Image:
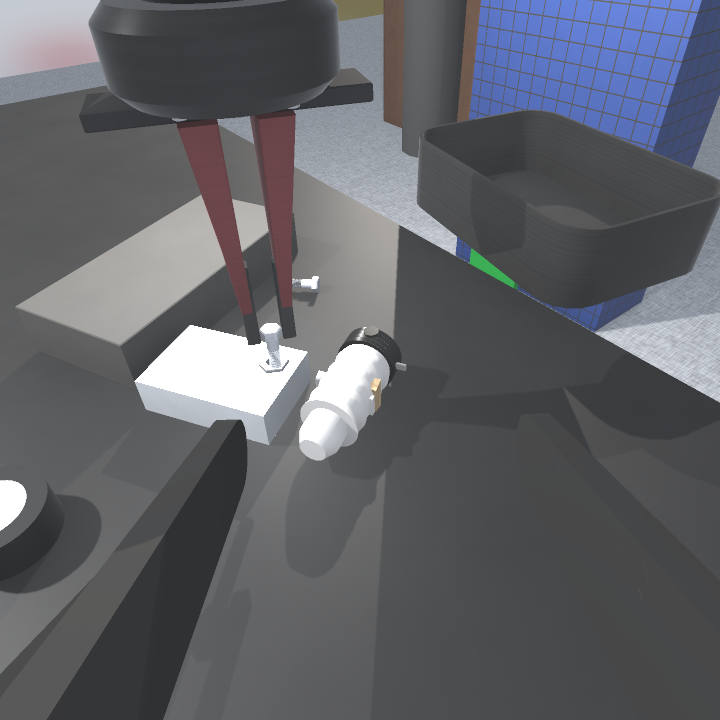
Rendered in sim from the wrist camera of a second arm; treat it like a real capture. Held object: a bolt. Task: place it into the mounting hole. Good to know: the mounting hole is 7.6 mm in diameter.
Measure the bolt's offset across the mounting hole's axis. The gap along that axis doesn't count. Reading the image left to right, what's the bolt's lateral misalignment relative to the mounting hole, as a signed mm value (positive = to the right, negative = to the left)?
+1 mm
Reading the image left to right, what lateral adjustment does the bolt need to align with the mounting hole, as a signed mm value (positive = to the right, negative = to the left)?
-1 mm
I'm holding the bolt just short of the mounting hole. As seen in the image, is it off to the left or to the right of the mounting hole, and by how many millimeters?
To the right, 1 mm
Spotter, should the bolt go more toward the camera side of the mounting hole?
No
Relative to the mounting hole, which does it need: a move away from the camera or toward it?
away
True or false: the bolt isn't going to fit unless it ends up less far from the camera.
False
